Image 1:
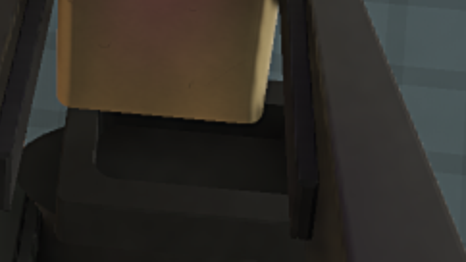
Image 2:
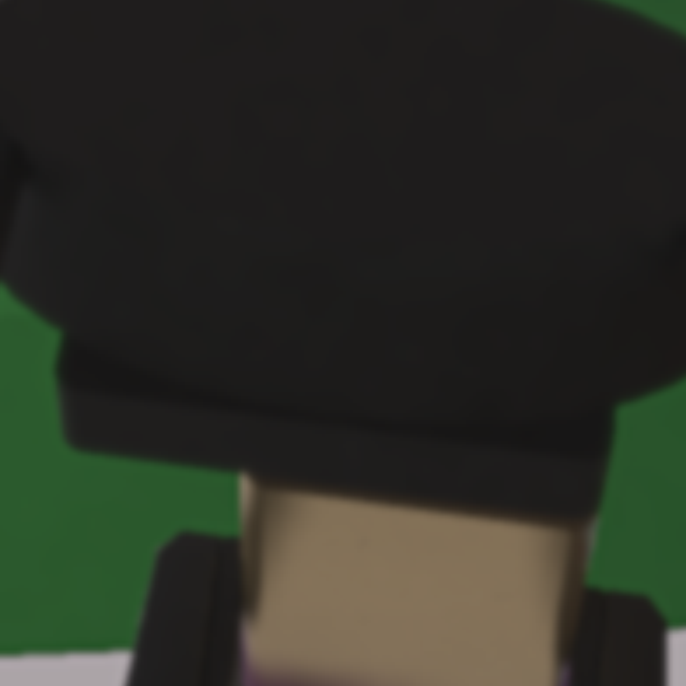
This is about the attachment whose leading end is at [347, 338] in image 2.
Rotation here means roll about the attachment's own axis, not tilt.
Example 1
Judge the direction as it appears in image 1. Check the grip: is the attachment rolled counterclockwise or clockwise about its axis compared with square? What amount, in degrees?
counterclockwise, 4°
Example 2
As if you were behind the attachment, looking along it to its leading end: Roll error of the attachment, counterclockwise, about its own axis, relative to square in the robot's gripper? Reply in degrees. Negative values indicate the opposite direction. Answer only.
-4
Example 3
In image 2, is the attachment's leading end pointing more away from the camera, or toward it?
away
